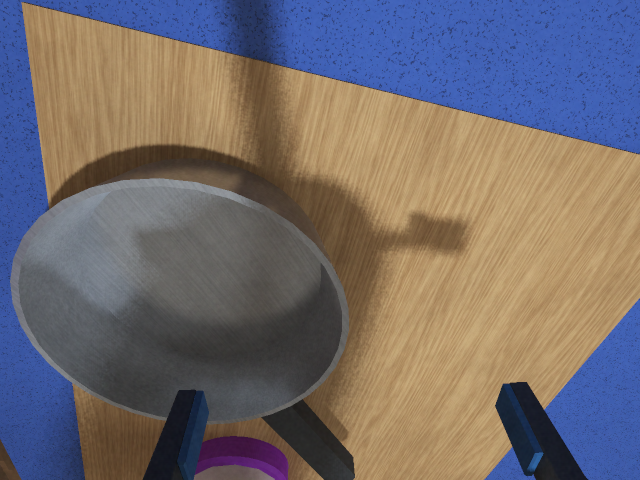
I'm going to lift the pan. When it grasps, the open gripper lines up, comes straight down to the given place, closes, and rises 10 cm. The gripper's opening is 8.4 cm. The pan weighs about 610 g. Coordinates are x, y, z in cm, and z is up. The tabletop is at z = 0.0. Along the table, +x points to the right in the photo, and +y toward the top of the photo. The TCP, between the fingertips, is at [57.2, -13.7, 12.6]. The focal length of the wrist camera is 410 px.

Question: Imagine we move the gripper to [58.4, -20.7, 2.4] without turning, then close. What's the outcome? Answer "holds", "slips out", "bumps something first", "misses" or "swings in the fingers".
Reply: swings in the fingers

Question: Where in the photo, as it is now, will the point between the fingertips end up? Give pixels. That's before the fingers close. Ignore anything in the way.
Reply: [353, 323]

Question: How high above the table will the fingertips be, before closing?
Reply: 2.4 cm

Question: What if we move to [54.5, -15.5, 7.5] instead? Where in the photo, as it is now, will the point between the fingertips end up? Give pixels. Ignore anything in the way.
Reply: [275, 320]

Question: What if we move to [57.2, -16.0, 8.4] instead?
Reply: [341, 343]

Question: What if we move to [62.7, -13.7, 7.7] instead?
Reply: [480, 286]

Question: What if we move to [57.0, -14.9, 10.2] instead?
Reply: [339, 362]

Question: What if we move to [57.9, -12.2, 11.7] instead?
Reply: [374, 336]

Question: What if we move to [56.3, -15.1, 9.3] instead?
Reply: [318, 345]

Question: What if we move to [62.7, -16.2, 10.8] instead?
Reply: [497, 396]
